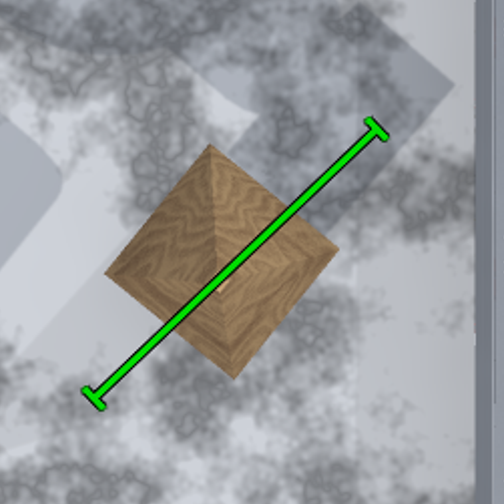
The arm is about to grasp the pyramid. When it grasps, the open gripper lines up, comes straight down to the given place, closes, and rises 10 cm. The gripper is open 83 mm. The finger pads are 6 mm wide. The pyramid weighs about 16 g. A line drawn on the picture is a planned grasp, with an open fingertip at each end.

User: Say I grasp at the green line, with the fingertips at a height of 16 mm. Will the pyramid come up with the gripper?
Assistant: Yes
